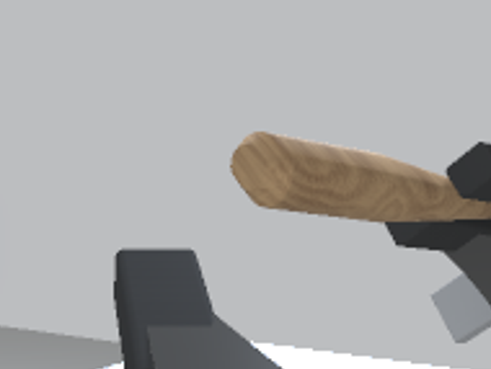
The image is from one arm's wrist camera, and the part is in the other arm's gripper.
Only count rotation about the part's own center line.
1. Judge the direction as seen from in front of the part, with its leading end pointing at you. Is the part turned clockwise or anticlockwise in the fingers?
Anticlockwise
